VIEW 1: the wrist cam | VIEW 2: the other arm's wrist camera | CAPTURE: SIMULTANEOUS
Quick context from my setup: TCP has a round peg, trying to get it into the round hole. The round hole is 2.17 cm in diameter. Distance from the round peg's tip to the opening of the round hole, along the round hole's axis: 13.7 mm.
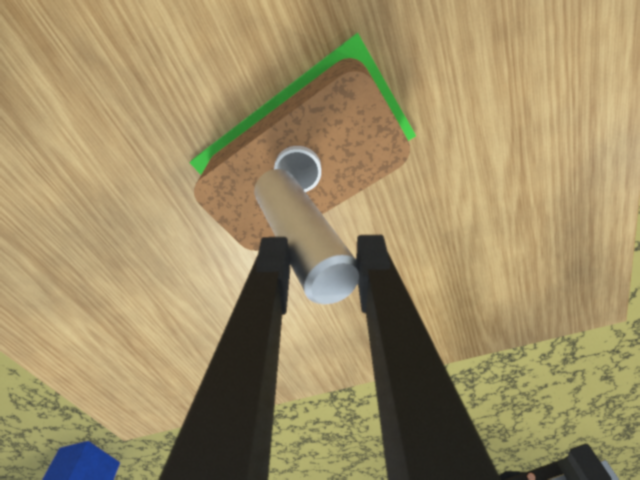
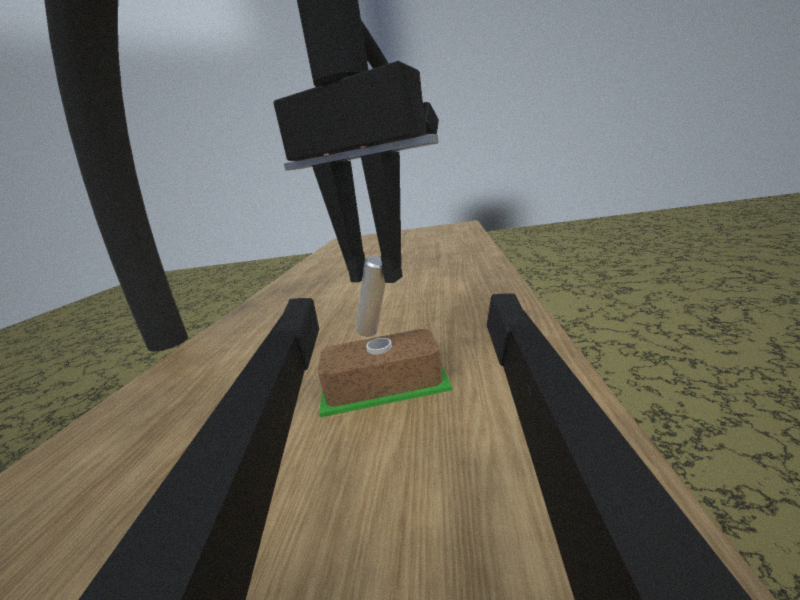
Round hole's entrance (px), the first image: [297, 171]
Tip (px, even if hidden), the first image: [274, 187]
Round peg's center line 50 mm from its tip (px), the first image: [309, 242]
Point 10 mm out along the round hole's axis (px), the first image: [296, 180]
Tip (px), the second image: [365, 331]
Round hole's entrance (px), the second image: [378, 343]
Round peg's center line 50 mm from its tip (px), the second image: [373, 286]
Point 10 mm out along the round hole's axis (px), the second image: [377, 334]
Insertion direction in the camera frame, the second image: [0.14, 0.93, 0.34]
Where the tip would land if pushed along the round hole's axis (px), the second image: [368, 343]
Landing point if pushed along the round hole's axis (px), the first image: [277, 175]
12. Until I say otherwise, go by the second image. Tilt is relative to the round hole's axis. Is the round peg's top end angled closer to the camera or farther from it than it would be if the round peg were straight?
It's angled closer to the camera.
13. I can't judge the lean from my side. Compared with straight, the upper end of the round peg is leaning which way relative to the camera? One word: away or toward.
toward
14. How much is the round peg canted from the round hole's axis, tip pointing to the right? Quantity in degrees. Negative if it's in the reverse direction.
-17
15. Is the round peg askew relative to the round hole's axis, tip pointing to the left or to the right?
Left
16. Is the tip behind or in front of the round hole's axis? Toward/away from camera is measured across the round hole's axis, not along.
Behind
